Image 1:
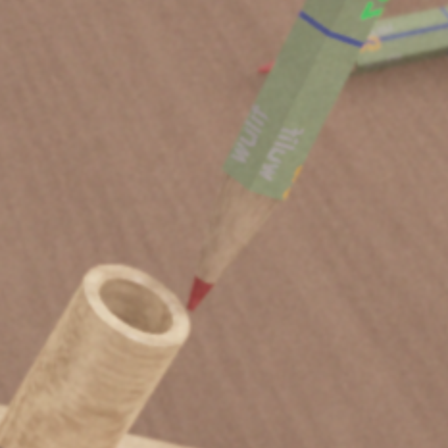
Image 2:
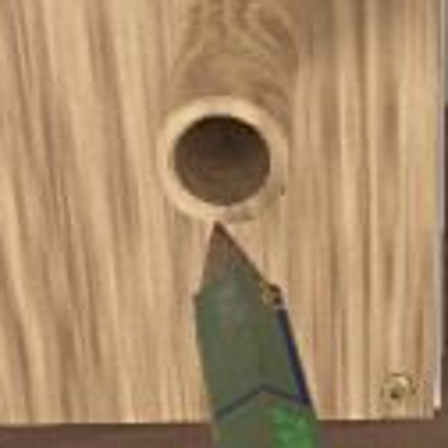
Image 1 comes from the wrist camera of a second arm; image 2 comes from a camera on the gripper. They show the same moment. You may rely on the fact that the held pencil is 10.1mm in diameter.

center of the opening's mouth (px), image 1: [138, 302]
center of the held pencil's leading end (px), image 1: [189, 309]
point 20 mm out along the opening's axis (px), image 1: [210, 185]
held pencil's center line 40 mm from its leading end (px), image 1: [326, 40]
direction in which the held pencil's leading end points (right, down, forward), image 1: [-0.42, 0.85, 0.32]
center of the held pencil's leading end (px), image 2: [217, 225]
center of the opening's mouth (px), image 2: [221, 163]
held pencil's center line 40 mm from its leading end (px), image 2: [263, 421]
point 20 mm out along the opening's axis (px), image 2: [208, 248]
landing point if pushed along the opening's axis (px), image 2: [218, 218]
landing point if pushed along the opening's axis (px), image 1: [184, 318]
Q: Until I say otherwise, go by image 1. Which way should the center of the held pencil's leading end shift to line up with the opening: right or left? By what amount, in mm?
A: left, 6.1 mm
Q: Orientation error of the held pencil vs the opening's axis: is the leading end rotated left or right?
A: right
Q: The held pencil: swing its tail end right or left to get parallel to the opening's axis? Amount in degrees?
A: right, 5 deg
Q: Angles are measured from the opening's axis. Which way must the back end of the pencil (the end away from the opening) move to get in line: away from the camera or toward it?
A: Toward it
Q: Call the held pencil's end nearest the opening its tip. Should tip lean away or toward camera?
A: away
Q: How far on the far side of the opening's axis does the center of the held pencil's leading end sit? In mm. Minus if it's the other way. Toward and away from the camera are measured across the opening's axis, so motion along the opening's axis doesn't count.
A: 2.7
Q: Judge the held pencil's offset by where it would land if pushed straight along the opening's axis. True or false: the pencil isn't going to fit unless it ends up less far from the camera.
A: True
